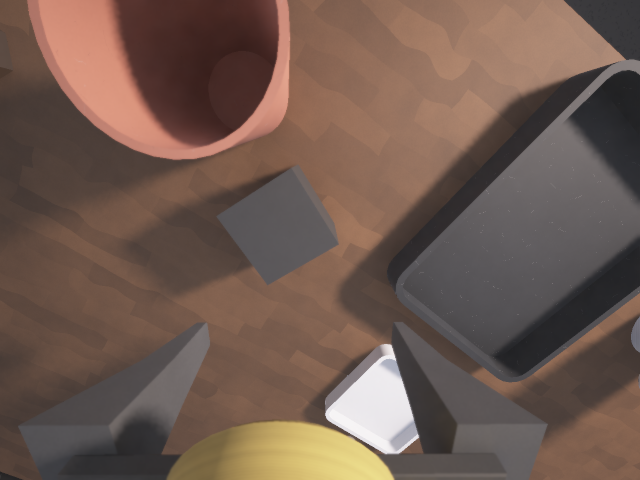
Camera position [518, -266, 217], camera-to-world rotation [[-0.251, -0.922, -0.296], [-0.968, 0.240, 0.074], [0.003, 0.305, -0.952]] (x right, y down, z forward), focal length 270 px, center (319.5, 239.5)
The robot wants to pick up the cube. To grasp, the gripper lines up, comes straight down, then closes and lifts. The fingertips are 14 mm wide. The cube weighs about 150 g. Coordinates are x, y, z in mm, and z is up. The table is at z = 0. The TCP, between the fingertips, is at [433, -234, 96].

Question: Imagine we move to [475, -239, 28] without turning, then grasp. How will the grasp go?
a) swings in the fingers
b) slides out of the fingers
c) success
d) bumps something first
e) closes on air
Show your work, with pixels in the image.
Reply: Open fingertips: [230, 223] and [364, 223]
Their height above the table: 28 mm
Way in: clear.
The fingers overlap it by 27 mm from their tips.
Width at the pads: 69 mm
Once gripped, the pads press on it about 10° from head-on.
Weight: about 150 g
Center of mass: [284, 220], 3 mm horizontally from the middle of where it's gripped
The pads can hold that.
Answer: c

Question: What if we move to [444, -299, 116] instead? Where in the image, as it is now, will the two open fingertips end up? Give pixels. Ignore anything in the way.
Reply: [322, 307] and [549, 307]

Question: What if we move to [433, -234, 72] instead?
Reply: [224, 307] and [381, 307]
